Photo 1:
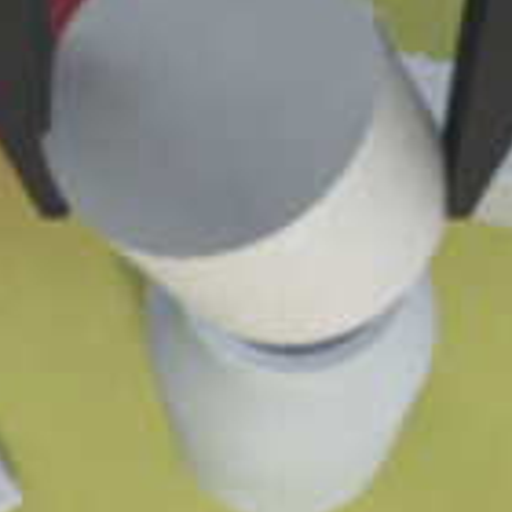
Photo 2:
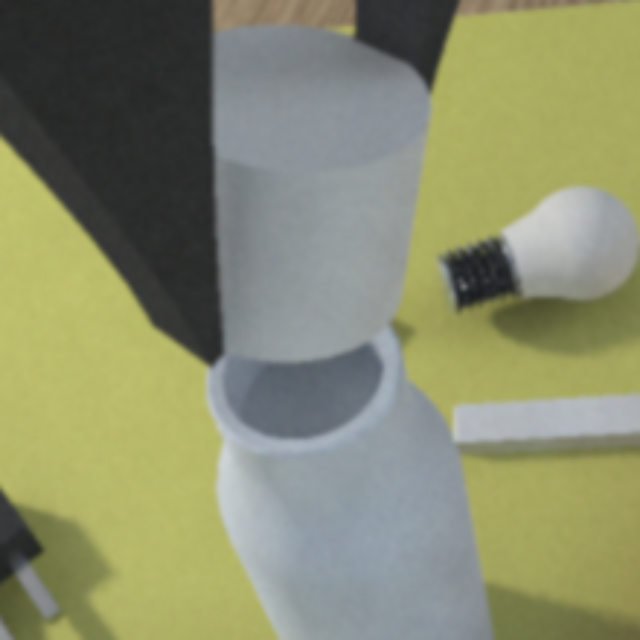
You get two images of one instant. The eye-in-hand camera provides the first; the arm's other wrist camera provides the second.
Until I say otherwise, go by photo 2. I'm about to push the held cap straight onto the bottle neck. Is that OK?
No. Tilt the held cap's upper end 17° left and 8° toward the camera, pivoting on its leading end. Move the held cap 0.6 mm left and 0.7 mm away from the camera. Then push it straight on.

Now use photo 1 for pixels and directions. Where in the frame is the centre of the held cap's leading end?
[298, 195]

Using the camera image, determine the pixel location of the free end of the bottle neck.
[294, 257]

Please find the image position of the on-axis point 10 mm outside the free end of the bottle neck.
[295, 235]

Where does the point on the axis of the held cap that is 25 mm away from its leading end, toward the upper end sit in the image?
[222, 107]

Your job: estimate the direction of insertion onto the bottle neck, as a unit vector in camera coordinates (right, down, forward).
[0.00, 0.27, 0.96]

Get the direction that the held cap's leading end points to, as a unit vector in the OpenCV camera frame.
[0.32, 0.32, 0.89]

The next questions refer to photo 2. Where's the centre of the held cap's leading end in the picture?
[276, 278]

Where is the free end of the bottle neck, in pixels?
[302, 369]

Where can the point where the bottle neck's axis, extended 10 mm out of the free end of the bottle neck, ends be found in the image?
[289, 330]

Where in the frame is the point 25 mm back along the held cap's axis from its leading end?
[289, 125]

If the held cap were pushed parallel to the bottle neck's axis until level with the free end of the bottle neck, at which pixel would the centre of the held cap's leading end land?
[307, 371]

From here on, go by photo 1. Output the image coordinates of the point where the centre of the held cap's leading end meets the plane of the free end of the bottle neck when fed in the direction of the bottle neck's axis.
[293, 250]

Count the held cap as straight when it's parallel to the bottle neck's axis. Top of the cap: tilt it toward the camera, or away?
Toward

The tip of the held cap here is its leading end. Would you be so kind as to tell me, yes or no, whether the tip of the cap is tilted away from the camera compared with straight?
No
